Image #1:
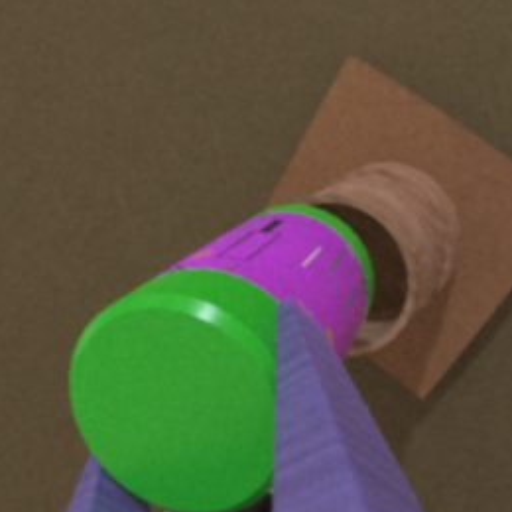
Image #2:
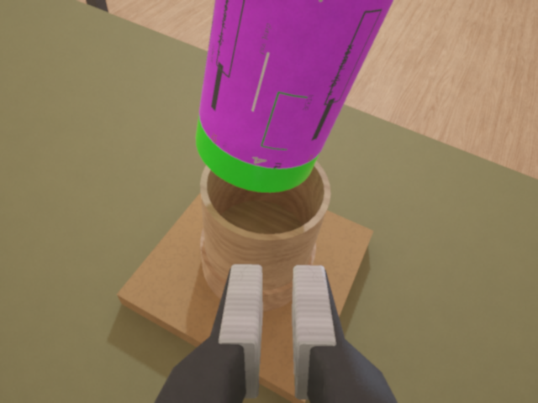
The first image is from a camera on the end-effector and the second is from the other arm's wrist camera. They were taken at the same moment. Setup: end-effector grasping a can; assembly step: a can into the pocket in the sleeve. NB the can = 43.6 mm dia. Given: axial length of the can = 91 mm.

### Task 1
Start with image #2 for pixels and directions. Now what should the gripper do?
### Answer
Tilt the can's rear end 9° left and 3° toward the camera, pivoting on its leading end. Shift the can 5.5 mm right and 2.7 mm toward the camera. Then guide it straight in.
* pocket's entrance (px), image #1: (335, 277)
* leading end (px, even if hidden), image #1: (299, 278)
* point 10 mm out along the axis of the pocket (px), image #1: (323, 286)
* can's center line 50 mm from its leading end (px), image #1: (244, 337)
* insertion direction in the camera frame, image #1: [0.52, -0.38, 0.76]
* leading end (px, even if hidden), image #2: (255, 149)
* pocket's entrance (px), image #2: (266, 184)
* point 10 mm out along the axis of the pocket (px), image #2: (268, 167)
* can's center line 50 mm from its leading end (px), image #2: (295, 17)
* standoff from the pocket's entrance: 15.7 mm
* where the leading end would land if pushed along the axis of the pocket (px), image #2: (252, 177)
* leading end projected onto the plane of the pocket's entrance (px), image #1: (319, 264)

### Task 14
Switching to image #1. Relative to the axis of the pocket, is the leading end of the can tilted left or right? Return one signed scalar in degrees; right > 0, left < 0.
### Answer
-9

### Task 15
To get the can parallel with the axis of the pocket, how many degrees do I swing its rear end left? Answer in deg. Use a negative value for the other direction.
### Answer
9
